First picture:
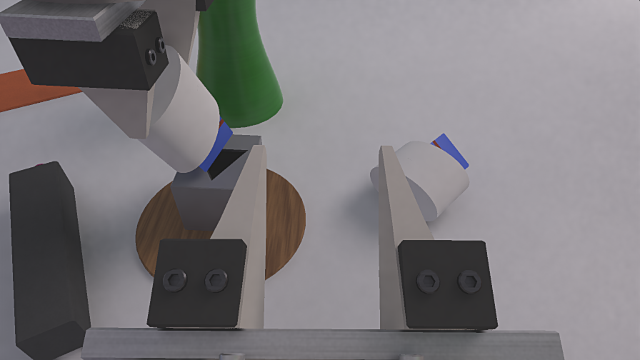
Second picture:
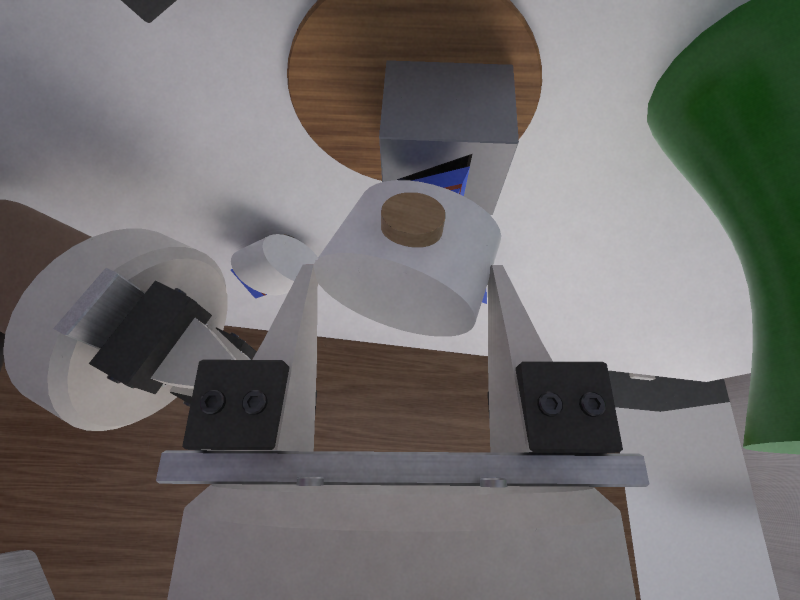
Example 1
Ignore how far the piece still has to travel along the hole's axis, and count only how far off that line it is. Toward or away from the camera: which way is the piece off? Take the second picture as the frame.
Toward the camera
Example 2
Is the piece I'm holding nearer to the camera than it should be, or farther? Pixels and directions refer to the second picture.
It's nearer than it should be.
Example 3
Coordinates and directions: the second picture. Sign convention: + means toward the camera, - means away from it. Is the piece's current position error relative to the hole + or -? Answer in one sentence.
The error is +.
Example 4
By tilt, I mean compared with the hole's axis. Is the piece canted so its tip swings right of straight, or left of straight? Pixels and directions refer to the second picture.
Right
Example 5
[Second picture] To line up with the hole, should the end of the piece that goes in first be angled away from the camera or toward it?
toward
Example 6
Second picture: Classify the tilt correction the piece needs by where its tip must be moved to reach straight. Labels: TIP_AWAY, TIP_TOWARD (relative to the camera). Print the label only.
TIP_TOWARD
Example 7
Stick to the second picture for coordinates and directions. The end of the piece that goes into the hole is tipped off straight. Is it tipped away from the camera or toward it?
away
